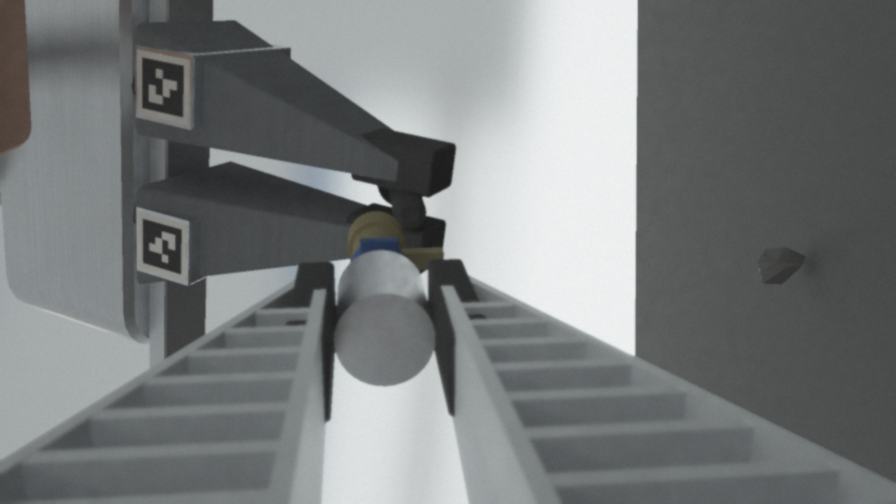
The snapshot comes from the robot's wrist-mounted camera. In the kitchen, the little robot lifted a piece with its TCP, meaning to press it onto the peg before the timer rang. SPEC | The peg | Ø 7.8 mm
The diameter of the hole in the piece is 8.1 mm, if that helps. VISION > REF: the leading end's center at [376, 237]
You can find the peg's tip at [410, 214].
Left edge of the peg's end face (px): [401, 214]
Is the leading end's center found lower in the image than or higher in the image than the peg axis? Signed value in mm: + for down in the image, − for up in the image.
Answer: 2
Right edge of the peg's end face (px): [419, 214]
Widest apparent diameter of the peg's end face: 19 px
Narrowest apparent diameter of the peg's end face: 18 px
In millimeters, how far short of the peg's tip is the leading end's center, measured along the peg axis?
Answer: Can't tell exactly from nearly end-on: about 0 to 14 mm. A look from the side would settle it.
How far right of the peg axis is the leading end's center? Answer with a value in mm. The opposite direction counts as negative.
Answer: -8
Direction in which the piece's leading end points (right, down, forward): [-0.11, -0.30, 0.95]
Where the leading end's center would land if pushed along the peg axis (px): [375, 225]
